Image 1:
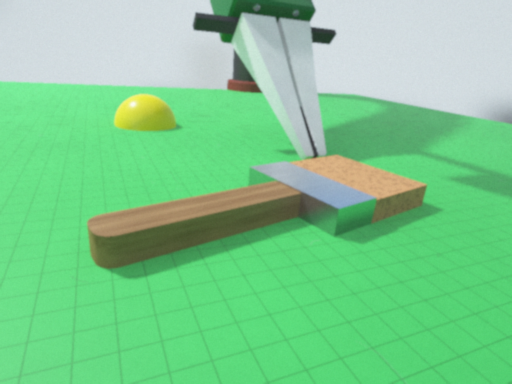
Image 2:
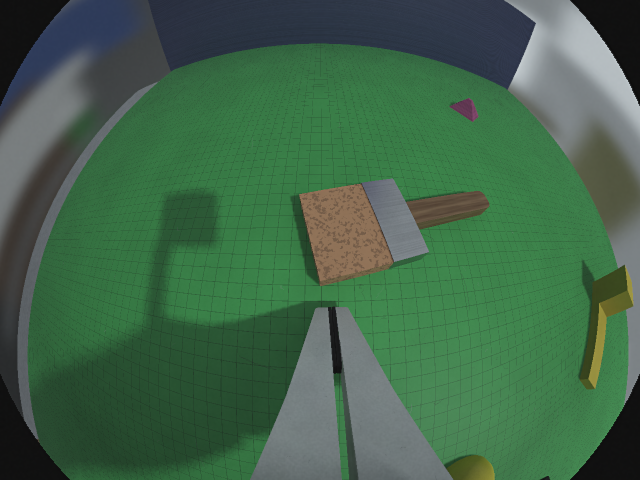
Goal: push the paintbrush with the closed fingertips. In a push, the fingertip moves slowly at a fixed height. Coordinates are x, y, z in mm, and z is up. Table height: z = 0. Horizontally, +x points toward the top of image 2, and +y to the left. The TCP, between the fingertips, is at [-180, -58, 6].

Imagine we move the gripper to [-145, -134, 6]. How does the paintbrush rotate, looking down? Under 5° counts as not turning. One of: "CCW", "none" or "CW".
none

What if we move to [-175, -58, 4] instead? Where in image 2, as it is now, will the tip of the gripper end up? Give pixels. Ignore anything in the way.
[332, 302]
